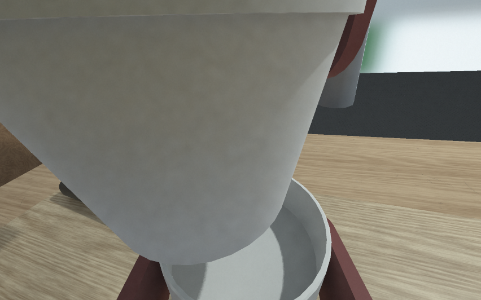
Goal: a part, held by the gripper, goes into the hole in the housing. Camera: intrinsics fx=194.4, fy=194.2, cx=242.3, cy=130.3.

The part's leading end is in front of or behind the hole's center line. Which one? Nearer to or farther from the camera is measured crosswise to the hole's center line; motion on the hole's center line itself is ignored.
behind

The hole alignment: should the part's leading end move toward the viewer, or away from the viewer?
toward

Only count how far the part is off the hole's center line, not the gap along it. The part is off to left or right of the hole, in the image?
Left

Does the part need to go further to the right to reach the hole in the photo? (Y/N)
Y

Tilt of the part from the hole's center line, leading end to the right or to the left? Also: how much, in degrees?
1° right

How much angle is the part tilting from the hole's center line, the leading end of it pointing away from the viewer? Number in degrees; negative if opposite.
1

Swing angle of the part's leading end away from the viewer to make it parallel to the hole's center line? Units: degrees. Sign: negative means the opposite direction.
-1

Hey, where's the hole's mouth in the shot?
(243, 214)

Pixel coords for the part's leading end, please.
(204, 178)

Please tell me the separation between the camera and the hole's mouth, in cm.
6.5 cm

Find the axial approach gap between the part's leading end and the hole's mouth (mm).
14.0
